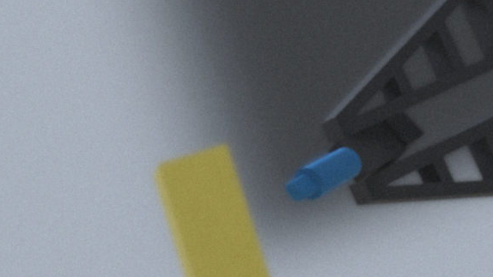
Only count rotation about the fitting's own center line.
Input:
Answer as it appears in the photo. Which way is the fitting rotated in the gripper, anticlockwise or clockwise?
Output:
anticlockwise
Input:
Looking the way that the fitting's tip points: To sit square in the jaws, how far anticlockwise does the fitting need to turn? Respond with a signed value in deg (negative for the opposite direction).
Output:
21
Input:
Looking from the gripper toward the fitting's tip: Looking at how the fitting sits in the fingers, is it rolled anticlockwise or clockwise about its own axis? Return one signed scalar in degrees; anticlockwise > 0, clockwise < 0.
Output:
-21
